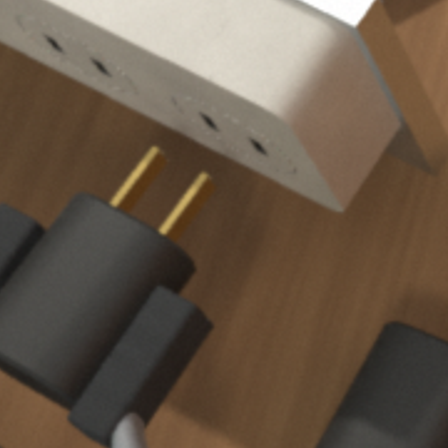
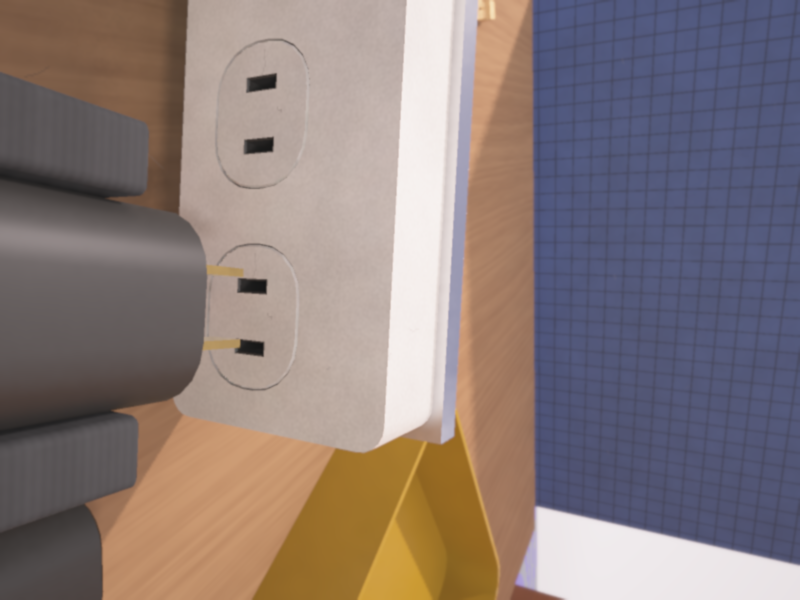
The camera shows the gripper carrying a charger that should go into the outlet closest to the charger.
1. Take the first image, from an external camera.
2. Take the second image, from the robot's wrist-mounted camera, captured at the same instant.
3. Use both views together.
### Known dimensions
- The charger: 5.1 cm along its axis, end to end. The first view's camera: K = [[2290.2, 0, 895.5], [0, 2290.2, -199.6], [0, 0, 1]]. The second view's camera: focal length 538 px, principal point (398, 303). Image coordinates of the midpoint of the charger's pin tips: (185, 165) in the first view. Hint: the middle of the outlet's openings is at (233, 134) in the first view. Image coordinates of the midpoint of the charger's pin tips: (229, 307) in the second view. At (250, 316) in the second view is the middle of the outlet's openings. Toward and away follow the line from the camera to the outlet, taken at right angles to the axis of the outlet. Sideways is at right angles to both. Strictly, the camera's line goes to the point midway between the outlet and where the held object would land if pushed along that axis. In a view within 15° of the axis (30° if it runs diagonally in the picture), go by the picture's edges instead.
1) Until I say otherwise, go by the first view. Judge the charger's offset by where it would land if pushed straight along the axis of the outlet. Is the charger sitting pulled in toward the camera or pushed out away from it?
Pulled in toward the camera, 3.4 mm.
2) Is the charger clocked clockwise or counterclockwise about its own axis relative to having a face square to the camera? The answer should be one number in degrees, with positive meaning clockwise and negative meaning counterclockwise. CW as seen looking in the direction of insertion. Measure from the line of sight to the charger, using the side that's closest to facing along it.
-28
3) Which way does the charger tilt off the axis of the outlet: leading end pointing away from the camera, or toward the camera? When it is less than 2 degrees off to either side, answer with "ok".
ok
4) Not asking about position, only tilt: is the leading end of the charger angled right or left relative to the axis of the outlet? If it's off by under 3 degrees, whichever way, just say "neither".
neither
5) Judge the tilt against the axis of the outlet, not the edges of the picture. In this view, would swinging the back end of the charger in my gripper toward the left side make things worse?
Yes
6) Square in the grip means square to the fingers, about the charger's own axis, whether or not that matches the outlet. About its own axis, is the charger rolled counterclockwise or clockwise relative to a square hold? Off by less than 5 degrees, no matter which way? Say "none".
none
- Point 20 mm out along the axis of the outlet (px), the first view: (177, 214)
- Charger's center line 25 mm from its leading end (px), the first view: (110, 267)
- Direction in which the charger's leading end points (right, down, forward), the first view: [0.47, -0.75, 0.47]
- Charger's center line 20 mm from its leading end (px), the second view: (135, 305)
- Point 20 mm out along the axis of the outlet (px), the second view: (170, 319)
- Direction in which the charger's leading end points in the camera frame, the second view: [0.42, 0.02, 0.91]
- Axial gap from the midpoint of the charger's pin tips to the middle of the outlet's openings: 11.3 mm
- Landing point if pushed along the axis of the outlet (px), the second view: (270, 306)
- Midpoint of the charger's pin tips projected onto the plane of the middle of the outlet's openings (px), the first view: (217, 120)
